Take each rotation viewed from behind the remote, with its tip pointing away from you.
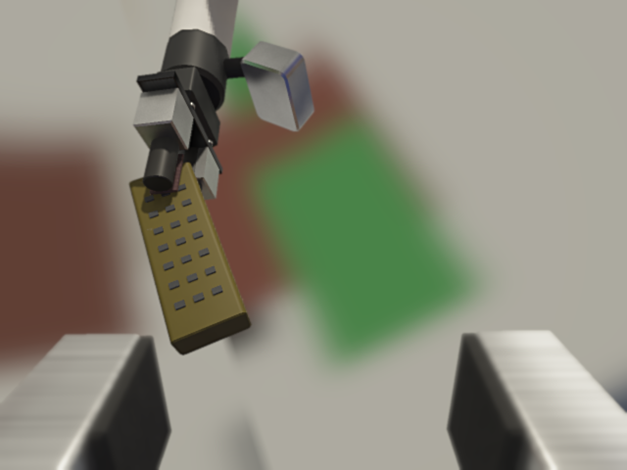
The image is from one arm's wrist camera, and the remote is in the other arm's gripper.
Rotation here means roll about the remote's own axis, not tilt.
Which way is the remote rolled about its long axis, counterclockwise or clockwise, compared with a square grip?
Counterclockwise
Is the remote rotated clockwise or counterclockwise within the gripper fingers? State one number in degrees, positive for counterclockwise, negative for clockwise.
6
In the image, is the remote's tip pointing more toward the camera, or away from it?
Toward
